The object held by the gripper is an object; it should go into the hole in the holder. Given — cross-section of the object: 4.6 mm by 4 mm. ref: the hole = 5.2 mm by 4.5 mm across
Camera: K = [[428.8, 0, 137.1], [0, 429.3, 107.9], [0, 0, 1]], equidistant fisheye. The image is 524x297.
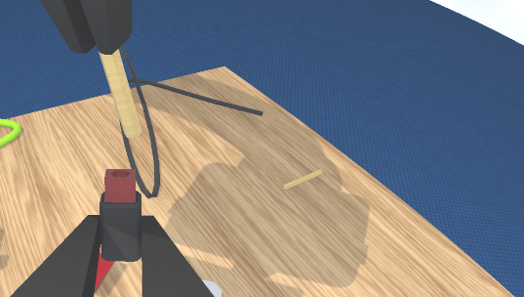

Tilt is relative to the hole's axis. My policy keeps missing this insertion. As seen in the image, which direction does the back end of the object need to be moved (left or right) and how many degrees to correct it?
Right, 13.7 degrees

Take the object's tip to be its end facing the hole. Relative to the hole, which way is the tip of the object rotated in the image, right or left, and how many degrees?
Right, 13.7 degrees

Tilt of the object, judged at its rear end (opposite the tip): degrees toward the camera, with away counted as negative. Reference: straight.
20.6°

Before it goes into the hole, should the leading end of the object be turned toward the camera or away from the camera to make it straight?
toward

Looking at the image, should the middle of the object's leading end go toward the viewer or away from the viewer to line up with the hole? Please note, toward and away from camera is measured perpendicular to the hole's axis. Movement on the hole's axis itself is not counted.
Away

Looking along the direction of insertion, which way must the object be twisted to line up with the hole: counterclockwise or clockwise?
counterclockwise

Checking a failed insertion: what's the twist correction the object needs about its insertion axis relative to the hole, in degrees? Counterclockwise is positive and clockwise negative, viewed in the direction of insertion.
11.7°
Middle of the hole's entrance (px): [120, 173]
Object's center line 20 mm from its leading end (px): [111, 61]
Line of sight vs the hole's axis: 68.5°
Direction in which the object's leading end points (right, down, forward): [0.23, 0.81, 0.54]
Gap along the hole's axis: 11.5 mm
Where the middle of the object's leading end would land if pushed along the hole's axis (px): [133, 177]
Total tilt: 24.6°
